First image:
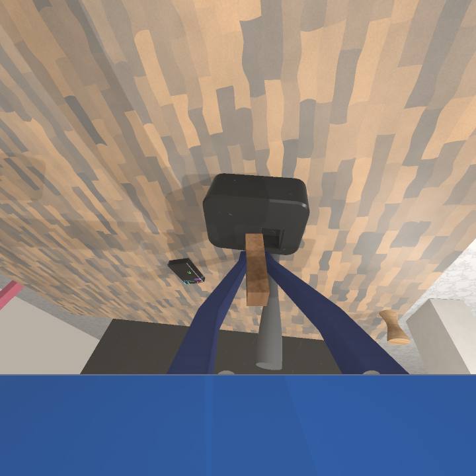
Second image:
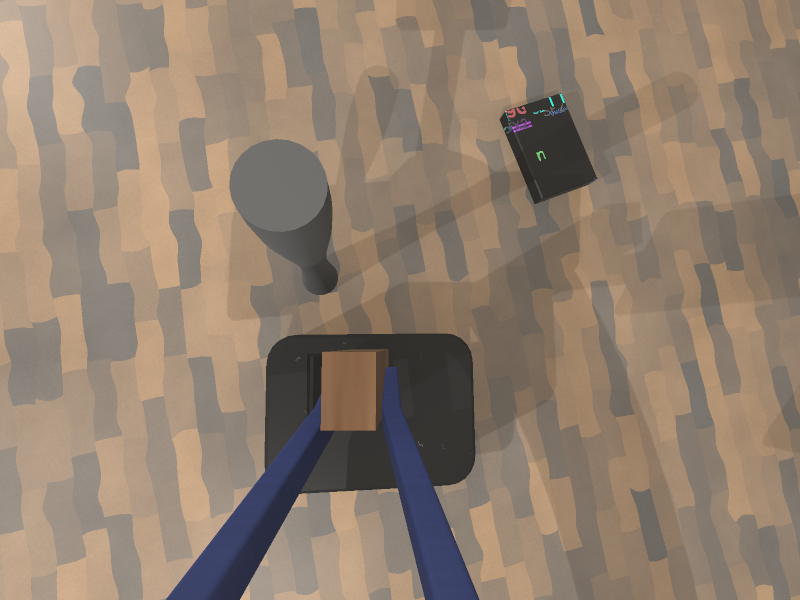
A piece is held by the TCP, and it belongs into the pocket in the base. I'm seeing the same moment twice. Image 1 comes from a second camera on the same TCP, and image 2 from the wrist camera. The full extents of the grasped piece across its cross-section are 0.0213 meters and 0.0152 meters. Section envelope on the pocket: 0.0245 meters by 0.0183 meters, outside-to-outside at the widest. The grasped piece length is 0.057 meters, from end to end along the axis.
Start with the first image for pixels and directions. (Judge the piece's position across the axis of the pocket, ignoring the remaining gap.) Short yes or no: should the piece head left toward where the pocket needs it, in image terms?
No

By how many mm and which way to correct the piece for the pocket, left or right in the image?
15.6 mm right

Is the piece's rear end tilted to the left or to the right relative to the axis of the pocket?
Right

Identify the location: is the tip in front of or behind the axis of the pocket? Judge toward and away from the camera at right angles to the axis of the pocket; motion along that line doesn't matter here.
Behind

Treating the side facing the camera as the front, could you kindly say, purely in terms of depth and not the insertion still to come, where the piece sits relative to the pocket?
Behind it

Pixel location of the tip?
[253, 241]

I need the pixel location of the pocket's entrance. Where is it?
[270, 239]

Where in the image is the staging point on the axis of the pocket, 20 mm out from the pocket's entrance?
[269, 256]

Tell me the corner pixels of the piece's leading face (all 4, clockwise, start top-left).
[245, 233], [262, 233], [260, 249], [244, 249]

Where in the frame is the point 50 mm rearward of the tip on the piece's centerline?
[256, 290]

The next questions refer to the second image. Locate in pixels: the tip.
[370, 375]

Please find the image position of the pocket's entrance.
[332, 385]

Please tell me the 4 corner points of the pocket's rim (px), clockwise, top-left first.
[309, 355], [354, 355], [354, 415], [309, 416]

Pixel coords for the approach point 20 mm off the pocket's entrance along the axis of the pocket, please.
[330, 391]

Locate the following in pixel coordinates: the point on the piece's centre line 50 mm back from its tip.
[352, 388]

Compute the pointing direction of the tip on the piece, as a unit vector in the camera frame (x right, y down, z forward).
[0.03, 0.11, 0.99]

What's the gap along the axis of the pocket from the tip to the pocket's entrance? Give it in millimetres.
1.4 mm

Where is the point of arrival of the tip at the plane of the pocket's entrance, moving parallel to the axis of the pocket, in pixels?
[370, 375]

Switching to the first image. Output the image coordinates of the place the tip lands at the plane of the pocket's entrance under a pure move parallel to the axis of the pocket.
[253, 240]
